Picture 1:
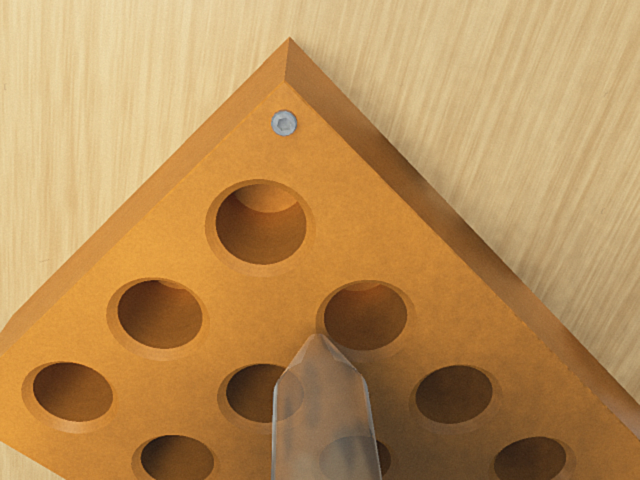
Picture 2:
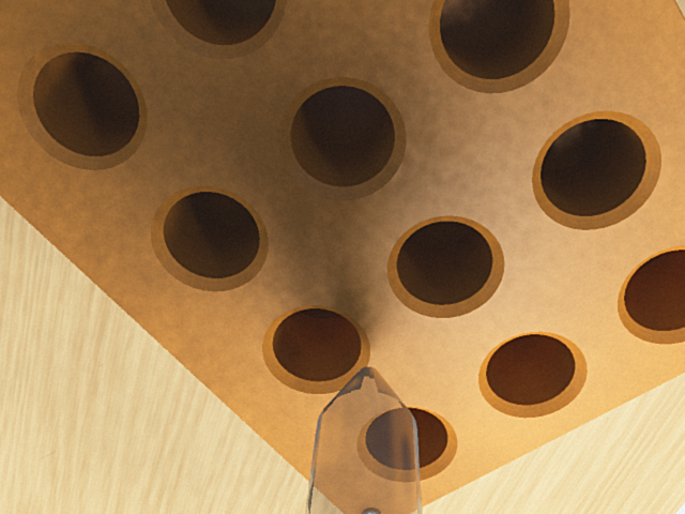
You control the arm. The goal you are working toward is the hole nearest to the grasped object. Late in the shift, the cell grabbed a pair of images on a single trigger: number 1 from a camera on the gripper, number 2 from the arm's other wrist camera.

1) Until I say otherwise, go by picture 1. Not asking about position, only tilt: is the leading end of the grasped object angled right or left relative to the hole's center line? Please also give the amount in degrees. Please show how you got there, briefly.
Leading end at (317, 341)
30 mm back along its center line: (324, 453)
If it were straight, that would be at (319, 452)
The difference has a component of 4.7 px right
At about 5.91 px/mm, that's 4.7 / 5.91 = 0.8 mm
Its rear end leans asin(0.8 / 30) = 2° that way, so its leading end points left
Answer: 2° left
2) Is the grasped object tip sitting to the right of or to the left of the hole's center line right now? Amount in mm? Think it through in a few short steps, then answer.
Leading end at (317, 341), hole at (366, 322)
Gap along the axis ≈ 6.5 mm
Pushed straight in, it lands at (316, 323)
Its miss has a component of 49.1 px left
Scale that way ≈ 4.56 px/mm
Offset = 49.1 / 4.56 = 10.8 mm
Answer: 10.8 mm left
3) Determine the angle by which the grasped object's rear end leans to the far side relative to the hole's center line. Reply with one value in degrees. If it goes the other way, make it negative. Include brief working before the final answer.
Leading end at (317, 341)
30 mm back along its center line: (324, 453)
If it were straight, that would be at (319, 452)
The difference has a component of 1.5 px to the far side
At about 4.22 px/mm, that's 1.5 / 4.22 = 0.4 mm
Its rear end leans asin(0.4 / 30) = 1° that way, so its leading end points to the near side
Answer: +1
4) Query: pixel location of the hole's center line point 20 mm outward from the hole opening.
(374, 385)
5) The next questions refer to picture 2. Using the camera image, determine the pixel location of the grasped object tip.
(368, 375)
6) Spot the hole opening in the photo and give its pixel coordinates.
(316, 351)
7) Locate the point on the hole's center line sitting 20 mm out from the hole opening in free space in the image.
(309, 416)
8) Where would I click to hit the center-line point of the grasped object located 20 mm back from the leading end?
(365, 446)
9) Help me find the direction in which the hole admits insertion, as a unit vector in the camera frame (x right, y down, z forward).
[0.03, -0.47, 0.88]
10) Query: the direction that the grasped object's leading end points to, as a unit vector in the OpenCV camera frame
[0.06, -0.46, 0.89]
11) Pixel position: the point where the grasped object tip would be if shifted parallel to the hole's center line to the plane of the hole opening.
(368, 356)
